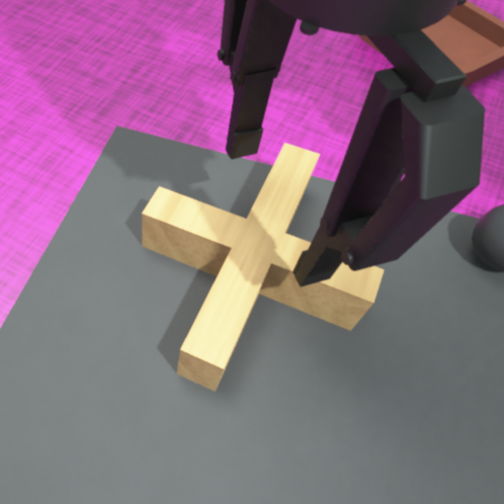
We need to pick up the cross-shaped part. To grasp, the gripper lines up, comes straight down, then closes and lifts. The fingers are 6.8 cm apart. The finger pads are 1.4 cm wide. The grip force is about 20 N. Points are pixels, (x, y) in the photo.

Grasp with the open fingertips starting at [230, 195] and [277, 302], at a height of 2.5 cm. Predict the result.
It's held firmly, and lifts cleanly.
